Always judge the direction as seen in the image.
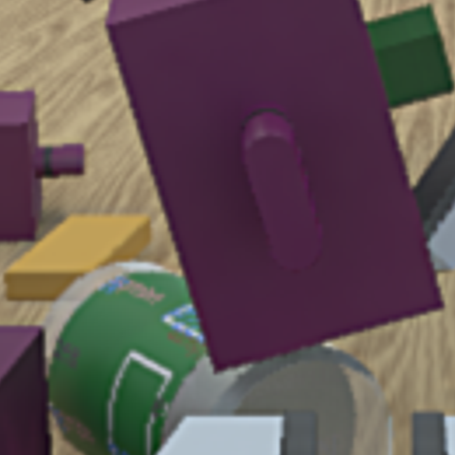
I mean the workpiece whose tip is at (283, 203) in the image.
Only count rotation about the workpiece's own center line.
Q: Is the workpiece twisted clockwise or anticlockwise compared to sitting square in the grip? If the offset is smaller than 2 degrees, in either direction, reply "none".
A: clockwise
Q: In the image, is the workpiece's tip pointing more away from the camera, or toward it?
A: toward
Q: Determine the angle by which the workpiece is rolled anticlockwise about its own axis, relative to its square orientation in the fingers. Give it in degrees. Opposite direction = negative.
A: -31
